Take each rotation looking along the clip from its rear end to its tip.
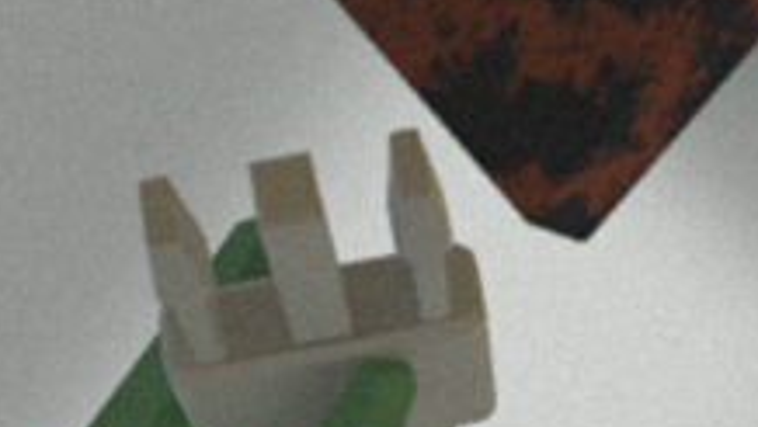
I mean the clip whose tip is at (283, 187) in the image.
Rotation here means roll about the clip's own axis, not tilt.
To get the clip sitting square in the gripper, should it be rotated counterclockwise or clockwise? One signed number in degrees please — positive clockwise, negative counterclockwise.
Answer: +25
